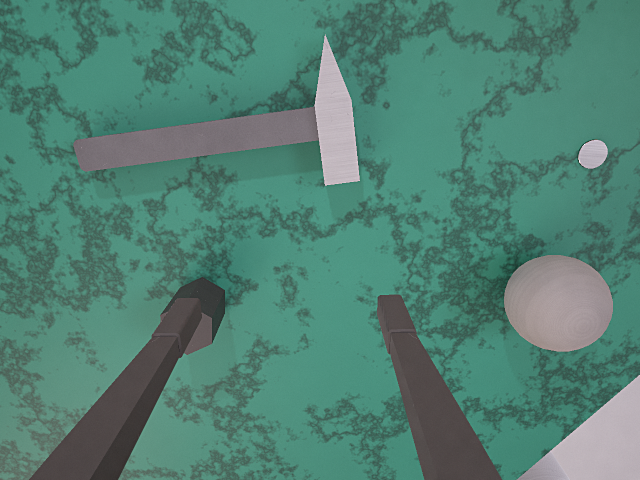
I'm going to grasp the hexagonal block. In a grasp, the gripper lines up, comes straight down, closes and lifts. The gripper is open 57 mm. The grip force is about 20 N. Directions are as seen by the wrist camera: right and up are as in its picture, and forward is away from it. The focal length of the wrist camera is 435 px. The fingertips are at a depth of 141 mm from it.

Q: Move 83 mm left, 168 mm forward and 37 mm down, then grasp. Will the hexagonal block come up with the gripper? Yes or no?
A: Yes

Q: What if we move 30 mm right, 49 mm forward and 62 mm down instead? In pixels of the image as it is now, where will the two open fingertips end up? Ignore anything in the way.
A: (299, 433) and (430, 431)

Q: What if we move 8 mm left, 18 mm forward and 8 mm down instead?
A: (193, 323) and (349, 320)

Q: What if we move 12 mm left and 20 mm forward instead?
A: (183, 300) and (337, 297)

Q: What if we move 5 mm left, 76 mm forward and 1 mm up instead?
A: (233, 282) and (347, 280)

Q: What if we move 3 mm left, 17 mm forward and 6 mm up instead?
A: (205, 285) and (361, 282)

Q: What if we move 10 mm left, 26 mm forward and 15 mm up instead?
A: (193, 258) and (341, 255)
